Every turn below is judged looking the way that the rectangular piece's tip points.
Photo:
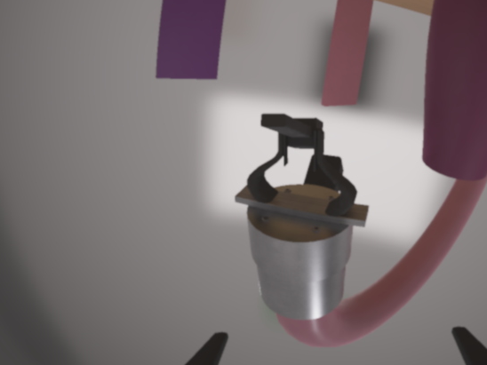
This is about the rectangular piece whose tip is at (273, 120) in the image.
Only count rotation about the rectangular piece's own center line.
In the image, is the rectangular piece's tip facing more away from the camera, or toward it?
toward

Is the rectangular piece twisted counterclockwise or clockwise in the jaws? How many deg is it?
7° clockwise

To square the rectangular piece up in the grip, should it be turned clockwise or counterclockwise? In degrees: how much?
7° counterclockwise
